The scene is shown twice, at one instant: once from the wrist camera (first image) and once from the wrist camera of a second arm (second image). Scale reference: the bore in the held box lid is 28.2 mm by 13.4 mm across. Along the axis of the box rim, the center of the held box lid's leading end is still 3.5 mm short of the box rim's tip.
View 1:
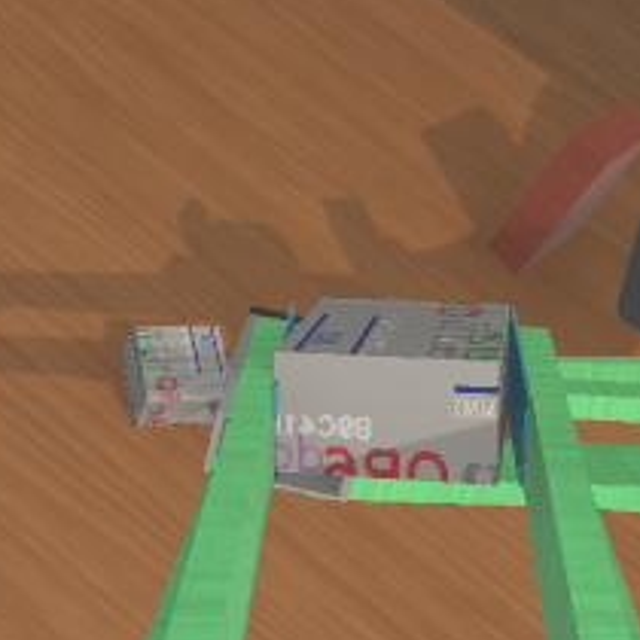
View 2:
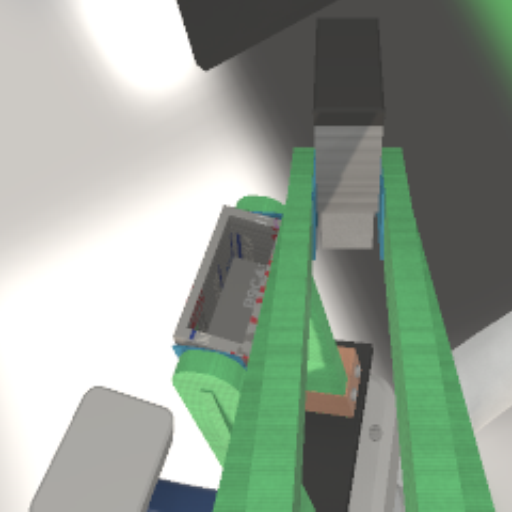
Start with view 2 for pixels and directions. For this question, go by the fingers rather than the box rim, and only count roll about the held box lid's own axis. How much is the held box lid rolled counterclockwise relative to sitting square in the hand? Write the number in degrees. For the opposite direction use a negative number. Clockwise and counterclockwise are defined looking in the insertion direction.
2

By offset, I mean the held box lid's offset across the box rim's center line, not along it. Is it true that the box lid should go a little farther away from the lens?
Yes

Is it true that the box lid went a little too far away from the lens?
No

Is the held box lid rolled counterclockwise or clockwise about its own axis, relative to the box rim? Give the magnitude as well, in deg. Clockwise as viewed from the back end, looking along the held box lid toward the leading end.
14 degrees counterclockwise

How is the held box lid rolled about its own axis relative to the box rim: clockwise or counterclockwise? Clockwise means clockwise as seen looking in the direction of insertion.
Counterclockwise
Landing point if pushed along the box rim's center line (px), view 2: [234, 267]
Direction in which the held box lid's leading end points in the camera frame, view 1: [0.16, -0.07, 0.99]
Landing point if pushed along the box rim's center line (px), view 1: [414, 343]
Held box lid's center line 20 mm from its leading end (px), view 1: [397, 390]
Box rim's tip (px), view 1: [282, 457]
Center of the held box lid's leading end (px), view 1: [414, 351]
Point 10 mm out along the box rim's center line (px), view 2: [346, 224]
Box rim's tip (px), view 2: [346, 201]
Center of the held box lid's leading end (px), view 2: [235, 275]
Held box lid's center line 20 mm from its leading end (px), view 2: [238, 304]
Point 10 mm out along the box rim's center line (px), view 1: [275, 486]

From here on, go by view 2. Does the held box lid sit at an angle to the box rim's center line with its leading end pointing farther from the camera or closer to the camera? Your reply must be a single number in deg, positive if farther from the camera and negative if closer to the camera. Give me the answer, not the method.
-10
